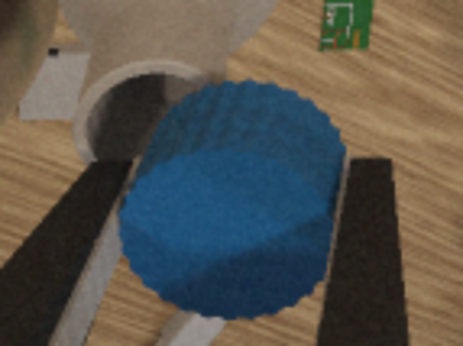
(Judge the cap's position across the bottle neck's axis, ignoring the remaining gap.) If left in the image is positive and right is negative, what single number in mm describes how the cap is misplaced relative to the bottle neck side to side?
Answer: -12.8 mm
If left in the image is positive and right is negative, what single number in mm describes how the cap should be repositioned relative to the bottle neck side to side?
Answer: +12.8 mm
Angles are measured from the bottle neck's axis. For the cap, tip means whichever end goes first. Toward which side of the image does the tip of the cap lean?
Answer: Right
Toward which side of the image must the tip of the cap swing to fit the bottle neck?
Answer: Left
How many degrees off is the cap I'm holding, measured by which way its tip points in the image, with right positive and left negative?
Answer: 13.2°
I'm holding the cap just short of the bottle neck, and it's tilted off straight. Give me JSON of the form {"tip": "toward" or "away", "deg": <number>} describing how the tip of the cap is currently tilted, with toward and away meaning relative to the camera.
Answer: {"tip": "toward", "deg": 2.9}
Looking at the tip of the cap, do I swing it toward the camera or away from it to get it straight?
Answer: Away
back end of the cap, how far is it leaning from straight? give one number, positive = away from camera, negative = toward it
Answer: +2.9°
